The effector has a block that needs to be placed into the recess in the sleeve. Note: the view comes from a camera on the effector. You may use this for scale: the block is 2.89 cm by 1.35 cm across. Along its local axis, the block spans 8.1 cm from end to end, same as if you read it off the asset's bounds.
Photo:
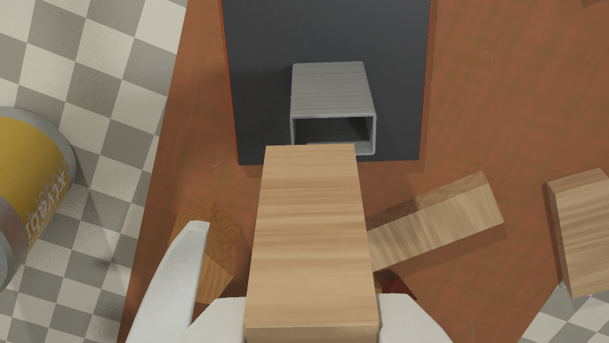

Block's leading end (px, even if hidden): (310, 161)
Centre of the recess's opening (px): (333, 136)
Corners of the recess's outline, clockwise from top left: (293, 118), (373, 116), (372, 152), (294, 155)
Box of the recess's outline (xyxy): [293, 116, 373, 155]
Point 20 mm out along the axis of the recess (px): (335, 160)
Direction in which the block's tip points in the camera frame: [0.01, -0.51, 0.86]
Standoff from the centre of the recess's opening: 40.9 mm
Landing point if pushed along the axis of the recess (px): (309, 110)
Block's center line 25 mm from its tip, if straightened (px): (311, 203)
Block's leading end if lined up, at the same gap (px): (338, 190)
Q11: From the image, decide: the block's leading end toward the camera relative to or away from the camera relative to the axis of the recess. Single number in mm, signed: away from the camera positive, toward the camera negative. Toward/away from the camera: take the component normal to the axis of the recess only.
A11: -12.2
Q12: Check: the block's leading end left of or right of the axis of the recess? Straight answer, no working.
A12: Left
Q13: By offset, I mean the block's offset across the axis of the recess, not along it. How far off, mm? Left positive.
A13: 8.9 mm
